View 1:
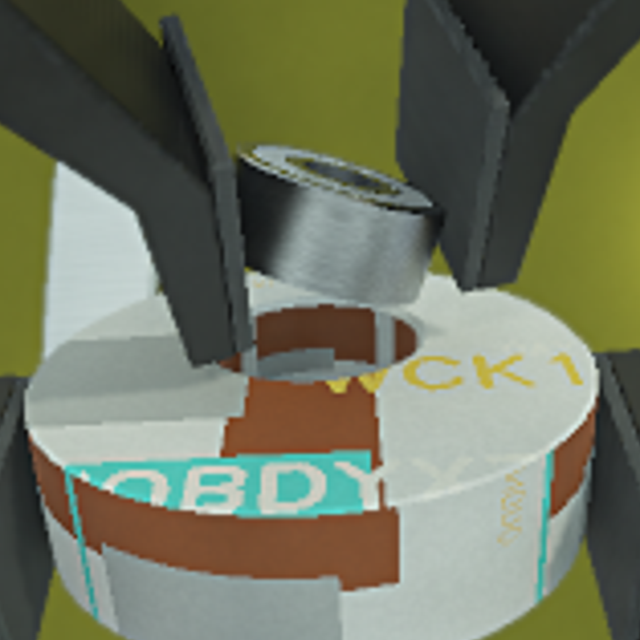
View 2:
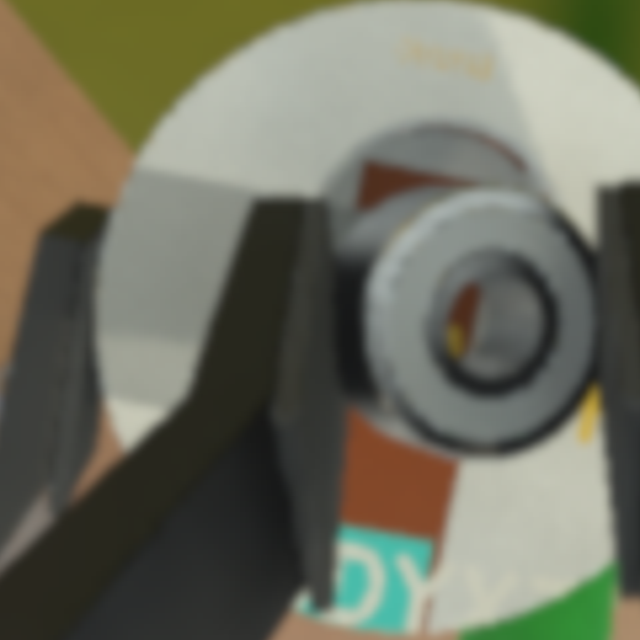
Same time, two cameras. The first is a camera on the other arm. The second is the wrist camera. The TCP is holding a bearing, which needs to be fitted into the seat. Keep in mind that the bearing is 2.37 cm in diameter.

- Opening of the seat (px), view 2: (439, 248)
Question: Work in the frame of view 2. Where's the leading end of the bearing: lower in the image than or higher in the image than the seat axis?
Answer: Lower
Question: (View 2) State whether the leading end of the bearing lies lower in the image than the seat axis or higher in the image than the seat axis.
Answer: Lower
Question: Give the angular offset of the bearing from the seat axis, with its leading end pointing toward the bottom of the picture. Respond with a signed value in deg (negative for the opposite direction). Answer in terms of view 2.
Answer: 0
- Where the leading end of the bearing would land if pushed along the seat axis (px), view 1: (319, 353)
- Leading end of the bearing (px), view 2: (443, 316)
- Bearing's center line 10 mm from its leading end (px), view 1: (342, 178)
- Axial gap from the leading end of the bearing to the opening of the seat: 11 mm
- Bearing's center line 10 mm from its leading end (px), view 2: (492, 324)
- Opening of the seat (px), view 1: (314, 334)
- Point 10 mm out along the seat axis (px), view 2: (449, 253)
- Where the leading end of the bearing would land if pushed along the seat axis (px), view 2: (433, 307)
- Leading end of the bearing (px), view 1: (315, 263)
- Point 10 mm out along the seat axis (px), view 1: (310, 254)
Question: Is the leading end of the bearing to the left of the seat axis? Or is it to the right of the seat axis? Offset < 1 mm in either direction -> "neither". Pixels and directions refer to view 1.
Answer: neither
